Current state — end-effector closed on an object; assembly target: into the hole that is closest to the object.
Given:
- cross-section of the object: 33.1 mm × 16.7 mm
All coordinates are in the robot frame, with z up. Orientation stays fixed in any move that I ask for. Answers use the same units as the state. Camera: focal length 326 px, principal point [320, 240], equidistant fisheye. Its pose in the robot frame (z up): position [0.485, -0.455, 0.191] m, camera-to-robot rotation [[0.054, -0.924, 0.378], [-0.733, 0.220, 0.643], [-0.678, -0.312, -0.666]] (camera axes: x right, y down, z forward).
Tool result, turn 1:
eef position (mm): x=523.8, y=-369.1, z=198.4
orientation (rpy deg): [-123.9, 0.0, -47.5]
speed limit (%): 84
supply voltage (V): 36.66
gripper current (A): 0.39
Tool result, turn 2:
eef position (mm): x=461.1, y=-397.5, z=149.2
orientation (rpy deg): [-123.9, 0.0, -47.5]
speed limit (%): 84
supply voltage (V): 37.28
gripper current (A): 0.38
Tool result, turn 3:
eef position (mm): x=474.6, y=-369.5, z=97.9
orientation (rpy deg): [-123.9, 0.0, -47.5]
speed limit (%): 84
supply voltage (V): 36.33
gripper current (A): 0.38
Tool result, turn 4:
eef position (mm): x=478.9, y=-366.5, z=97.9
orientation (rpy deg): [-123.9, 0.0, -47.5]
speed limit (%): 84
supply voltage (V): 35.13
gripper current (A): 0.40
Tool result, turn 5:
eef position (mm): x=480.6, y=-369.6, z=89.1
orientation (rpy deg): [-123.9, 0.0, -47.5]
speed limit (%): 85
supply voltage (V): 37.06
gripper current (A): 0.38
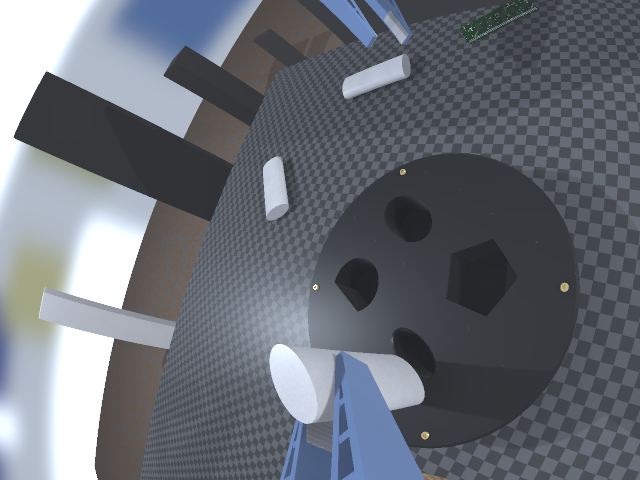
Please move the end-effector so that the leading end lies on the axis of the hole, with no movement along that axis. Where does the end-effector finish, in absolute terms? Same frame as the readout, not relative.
x=494.9, y=-373.0, z=89.1

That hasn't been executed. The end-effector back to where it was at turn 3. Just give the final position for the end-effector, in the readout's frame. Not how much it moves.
x=474.6, y=-369.5, z=97.9

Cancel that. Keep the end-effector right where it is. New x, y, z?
x=480.6, y=-369.6, z=89.1
